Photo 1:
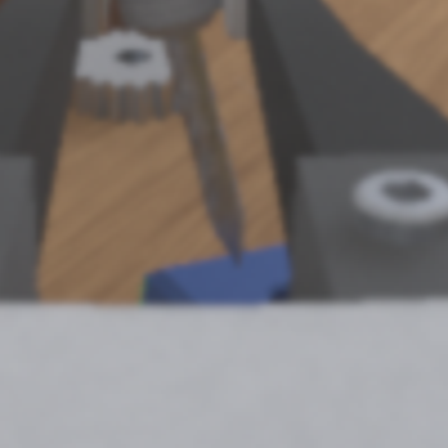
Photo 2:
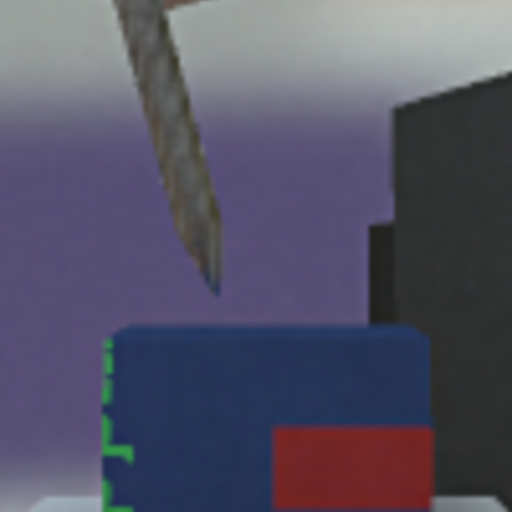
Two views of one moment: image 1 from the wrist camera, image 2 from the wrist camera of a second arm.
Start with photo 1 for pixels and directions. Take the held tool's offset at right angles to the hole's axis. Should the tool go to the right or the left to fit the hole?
It should go to the right.
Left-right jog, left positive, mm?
-8.2 mm
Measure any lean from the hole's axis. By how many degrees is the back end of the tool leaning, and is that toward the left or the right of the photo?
22°, toward the left.
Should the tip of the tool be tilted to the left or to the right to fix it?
The tip should be tilted to the left.
